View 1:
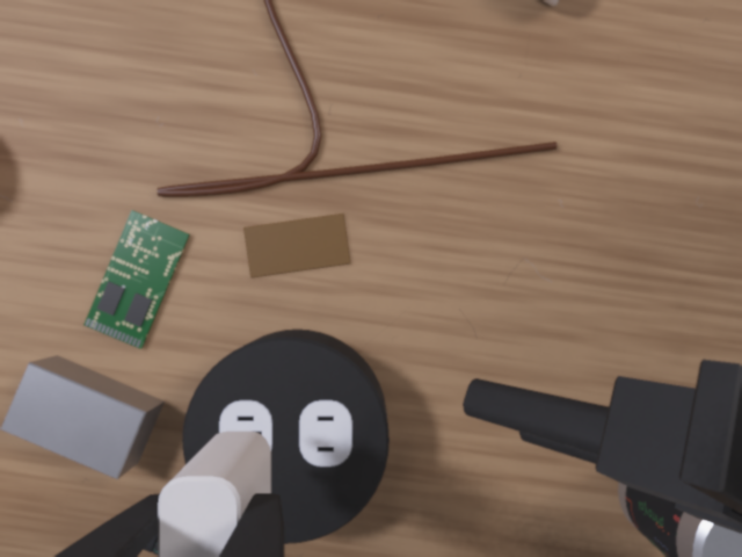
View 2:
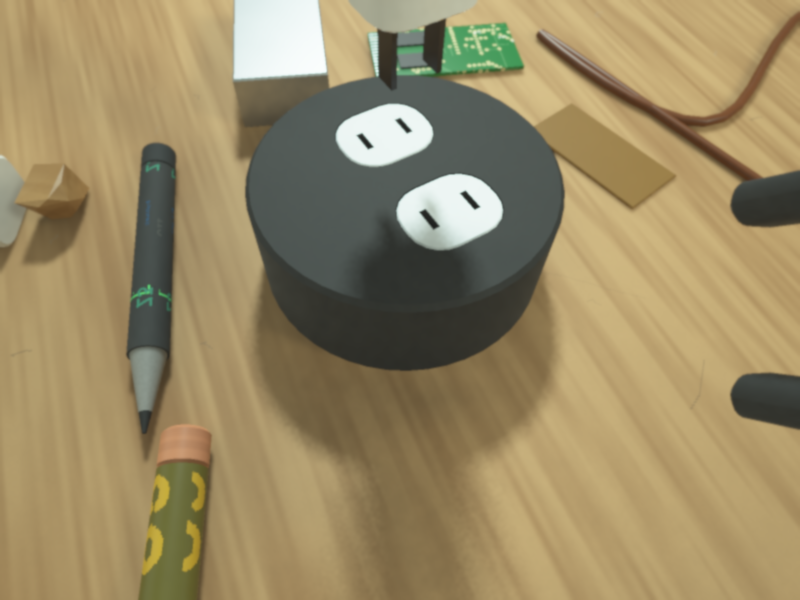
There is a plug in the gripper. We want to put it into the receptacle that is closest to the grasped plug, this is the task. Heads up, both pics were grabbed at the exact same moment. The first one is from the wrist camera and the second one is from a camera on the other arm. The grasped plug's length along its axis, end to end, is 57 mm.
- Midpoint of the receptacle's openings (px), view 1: (245, 434)
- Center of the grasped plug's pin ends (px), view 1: (253, 450)
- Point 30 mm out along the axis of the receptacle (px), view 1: (223, 461)
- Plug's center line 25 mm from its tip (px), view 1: (234, 478)
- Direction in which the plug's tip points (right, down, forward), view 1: [0.00, 0.00, 1.00]
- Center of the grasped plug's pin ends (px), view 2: (409, 75)
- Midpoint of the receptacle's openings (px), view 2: (384, 133)
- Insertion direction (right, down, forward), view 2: [-0.02, 0.54, 0.84]
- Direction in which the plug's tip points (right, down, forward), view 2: [-0.02, 0.54, 0.84]
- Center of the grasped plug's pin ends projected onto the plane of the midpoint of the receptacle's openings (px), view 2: (406, 150)
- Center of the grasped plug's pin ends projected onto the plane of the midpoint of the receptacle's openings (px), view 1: (267, 429)
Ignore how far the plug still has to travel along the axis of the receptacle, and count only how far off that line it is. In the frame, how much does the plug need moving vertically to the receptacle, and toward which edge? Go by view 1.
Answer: 1.7 mm, toward the bottom edge
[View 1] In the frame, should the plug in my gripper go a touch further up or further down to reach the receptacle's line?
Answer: down
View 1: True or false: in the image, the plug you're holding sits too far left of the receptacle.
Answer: False
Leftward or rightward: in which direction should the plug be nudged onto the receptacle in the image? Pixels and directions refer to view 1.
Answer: Leftward
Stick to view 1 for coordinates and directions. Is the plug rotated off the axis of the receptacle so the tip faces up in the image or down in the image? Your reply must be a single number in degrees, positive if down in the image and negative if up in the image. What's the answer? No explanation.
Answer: 0
